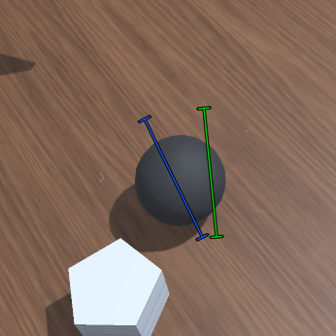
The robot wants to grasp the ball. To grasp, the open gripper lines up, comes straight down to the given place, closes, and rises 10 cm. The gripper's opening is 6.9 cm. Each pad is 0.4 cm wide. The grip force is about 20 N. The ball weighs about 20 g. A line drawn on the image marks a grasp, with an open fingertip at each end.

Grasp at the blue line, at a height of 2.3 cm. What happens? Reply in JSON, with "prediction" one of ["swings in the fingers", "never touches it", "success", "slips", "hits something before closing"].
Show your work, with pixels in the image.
Open fingertips: [144, 119] and [202, 237]
Way in: clear.
The fingers overlap it by 1.7 cm from their tips.
Width at the pads: 3.9 cm
Once gripped, the pads press on it about 10° from head-on.
Weight: about 20 g
Center of mass: [180, 180], 0.3 cm horizontally from the middle of where it's gripped
The pads can hold that.
Answer: {"prediction": "success"}
